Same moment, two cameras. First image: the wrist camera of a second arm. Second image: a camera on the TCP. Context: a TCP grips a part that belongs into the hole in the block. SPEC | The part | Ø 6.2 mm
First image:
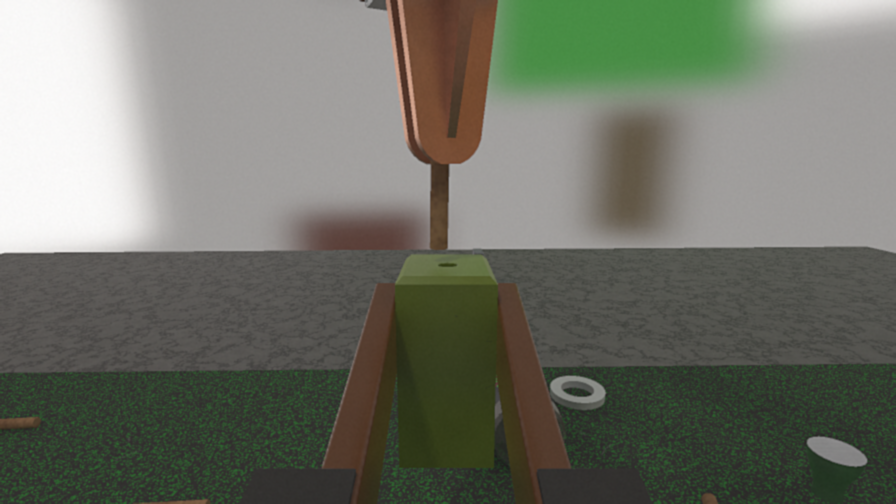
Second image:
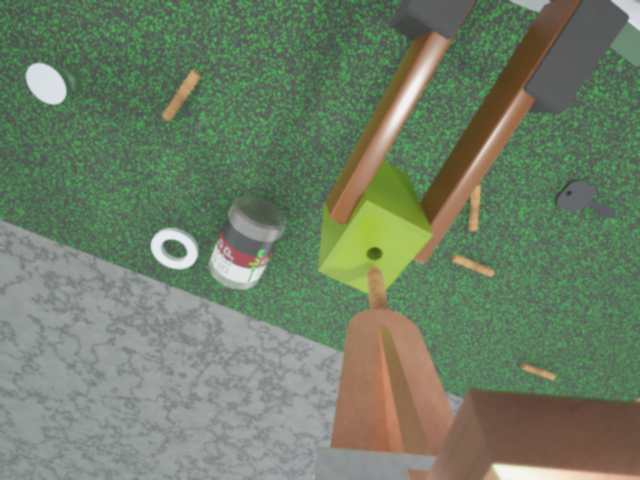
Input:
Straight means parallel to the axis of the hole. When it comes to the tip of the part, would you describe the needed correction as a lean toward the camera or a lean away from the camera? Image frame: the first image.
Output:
Toward

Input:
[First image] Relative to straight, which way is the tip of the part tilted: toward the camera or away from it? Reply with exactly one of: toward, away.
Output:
away
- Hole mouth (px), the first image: x=447, y=264
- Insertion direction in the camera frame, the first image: [0.00, 0.98, 0.20]

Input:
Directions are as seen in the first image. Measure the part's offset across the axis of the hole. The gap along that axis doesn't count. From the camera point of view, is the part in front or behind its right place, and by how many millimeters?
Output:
Behind, 5.5 mm

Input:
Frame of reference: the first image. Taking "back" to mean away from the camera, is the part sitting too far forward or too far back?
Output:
too far back
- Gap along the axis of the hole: 4.7 mm
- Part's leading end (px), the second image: x=374, y=273
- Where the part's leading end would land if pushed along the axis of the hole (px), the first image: x=438, y=261
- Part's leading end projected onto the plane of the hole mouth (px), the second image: x=373, y=266
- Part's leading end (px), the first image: x=438, y=248
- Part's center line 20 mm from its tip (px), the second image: x=379, y=307
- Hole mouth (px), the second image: x=374, y=254
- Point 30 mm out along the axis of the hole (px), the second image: x=381, y=306
